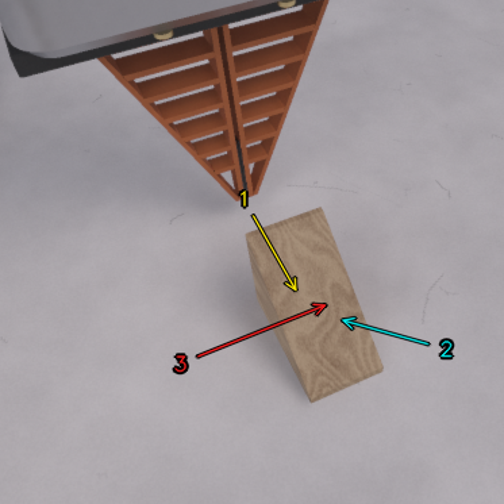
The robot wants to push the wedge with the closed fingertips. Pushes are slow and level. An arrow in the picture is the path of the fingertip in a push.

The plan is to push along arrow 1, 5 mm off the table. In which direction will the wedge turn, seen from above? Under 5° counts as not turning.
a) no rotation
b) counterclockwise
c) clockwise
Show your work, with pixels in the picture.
The push goes from (253, 215) to (295, 289).
In the picture, it goes mostly down.
The center of mass is at (308, 300). Projected to the push's height, it's at (309, 311).
The push's line passes through the center of mass.
Pushing down, through the center of mass, slides it with almost no turn.
Answer: a
